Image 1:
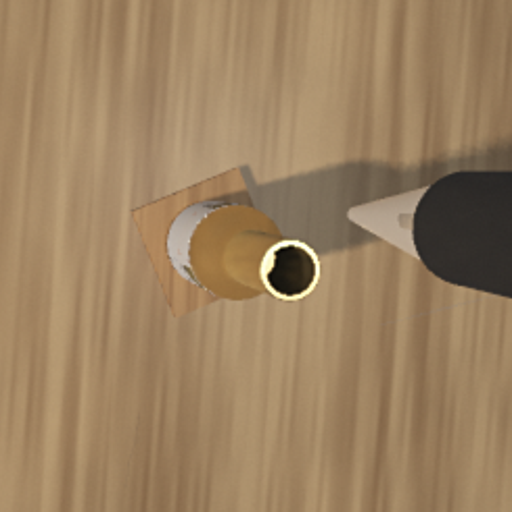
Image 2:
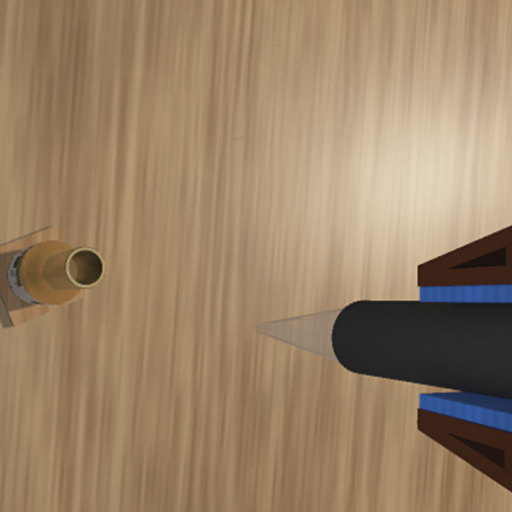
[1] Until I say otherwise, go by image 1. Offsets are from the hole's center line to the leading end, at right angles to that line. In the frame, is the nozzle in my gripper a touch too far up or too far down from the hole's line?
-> up

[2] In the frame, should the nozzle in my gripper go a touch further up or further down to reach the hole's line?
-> down

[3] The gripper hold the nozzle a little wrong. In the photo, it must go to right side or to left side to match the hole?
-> Right side

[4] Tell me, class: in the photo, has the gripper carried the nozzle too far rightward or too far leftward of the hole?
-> It has carried it too far leftward.
